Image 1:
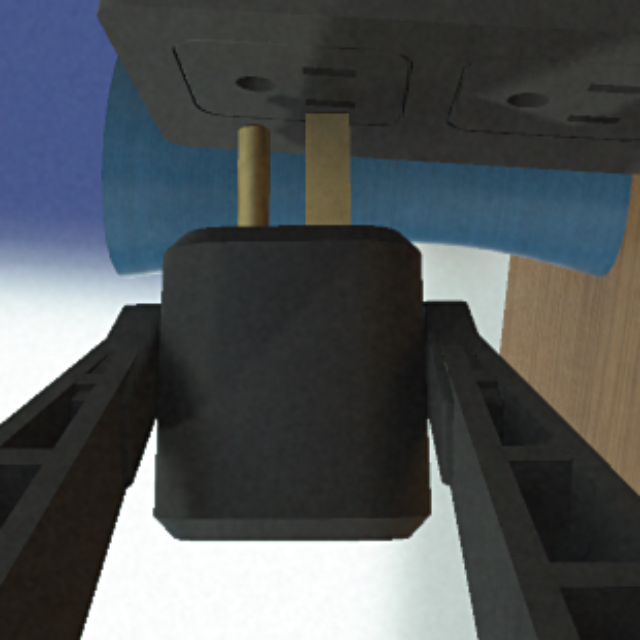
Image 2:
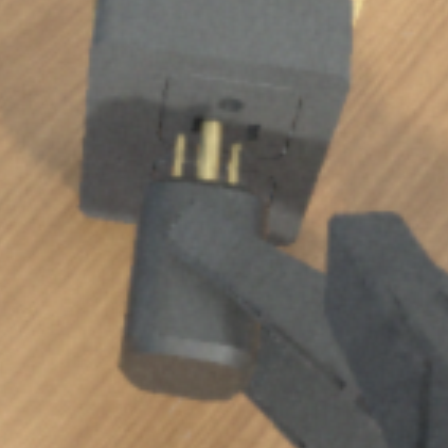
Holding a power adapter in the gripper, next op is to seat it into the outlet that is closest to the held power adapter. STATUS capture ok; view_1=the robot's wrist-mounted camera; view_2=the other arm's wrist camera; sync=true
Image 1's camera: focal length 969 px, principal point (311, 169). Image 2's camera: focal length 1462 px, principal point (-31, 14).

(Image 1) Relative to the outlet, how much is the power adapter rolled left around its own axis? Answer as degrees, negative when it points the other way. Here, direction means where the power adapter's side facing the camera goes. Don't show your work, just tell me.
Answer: 0
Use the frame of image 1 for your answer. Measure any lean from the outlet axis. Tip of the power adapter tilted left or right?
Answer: Left
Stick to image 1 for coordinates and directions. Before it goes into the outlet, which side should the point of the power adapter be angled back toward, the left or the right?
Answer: It should be angled back toward the right.
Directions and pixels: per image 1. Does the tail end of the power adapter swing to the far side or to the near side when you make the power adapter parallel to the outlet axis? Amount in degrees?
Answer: 0 deg
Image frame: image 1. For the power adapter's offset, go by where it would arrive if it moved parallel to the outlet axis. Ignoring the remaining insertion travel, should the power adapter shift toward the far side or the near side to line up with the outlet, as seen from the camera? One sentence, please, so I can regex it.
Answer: It should shift toward the near side.
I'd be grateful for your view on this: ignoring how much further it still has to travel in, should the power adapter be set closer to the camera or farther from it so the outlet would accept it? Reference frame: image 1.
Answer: closer
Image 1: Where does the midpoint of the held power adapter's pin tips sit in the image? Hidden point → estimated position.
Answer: (293, 127)
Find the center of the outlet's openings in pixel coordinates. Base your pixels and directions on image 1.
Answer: (295, 86)
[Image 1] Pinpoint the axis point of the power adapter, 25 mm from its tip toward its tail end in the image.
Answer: (293, 293)
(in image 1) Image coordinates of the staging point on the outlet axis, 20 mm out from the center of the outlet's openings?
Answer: (284, 217)
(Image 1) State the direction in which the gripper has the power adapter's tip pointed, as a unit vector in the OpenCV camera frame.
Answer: [-0.01, -0.96, 0.29]
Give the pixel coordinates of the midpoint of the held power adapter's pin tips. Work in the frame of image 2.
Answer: (209, 134)
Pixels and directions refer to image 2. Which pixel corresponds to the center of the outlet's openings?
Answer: (227, 117)
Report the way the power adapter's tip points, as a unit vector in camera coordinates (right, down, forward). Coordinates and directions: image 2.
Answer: [0.18, -0.86, 0.48]
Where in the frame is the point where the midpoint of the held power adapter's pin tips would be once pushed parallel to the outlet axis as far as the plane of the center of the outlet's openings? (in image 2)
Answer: (211, 115)
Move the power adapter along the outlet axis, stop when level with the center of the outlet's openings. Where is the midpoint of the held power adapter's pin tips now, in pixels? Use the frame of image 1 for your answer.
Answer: (296, 95)
